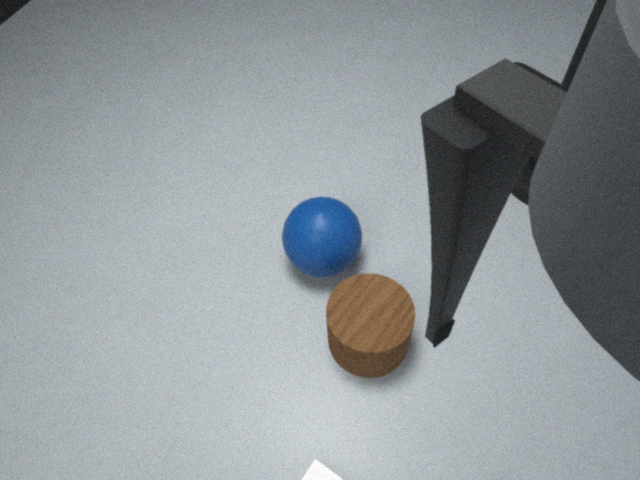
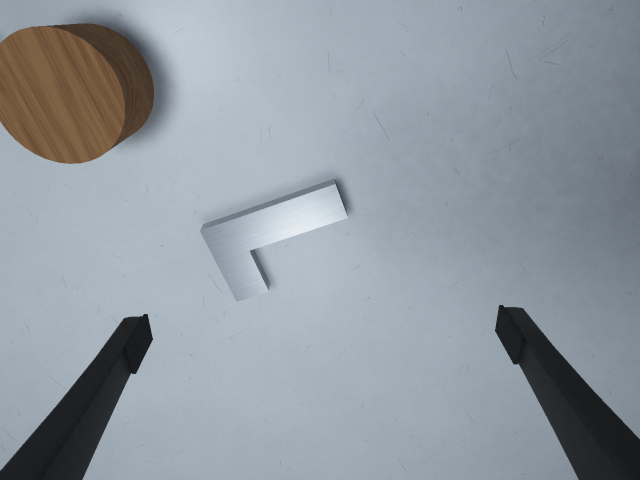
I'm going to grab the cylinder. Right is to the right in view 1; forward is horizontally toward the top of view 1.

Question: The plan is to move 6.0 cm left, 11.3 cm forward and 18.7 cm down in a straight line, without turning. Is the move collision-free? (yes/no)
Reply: no
